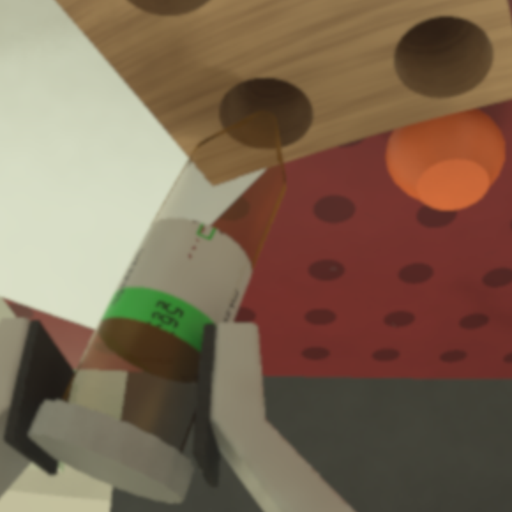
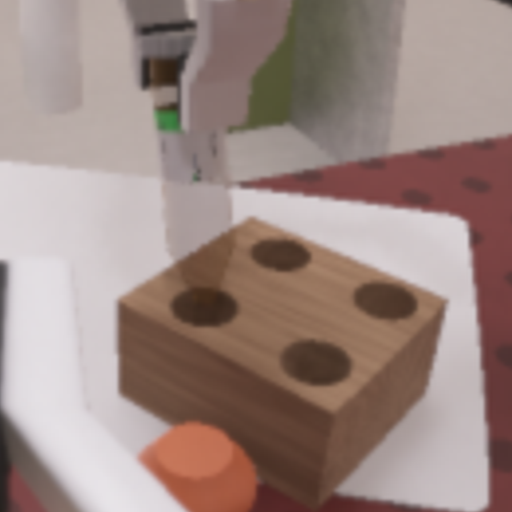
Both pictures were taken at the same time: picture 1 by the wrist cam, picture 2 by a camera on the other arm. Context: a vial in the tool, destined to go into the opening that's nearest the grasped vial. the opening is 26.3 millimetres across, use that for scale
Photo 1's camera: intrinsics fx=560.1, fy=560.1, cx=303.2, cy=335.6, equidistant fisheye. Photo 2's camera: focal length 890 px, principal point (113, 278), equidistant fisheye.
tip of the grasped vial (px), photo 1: (265, 119)
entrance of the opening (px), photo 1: (265, 115)
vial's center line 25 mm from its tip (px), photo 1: (234, 179)
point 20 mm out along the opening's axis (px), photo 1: (261, 163)
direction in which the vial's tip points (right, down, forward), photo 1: [0.26, -0.84, 0.48]
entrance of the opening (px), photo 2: (204, 306)
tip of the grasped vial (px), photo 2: (205, 302)
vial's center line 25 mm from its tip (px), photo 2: (200, 239)
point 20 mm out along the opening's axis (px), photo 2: (206, 262)
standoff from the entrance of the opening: 1.9 mm
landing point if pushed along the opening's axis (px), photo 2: (204, 307)
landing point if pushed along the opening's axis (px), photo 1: (266, 115)
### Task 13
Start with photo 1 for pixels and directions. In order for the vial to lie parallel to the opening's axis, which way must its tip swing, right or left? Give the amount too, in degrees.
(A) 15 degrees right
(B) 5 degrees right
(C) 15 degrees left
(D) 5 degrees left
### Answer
C
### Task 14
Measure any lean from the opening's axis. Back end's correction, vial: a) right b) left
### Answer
a
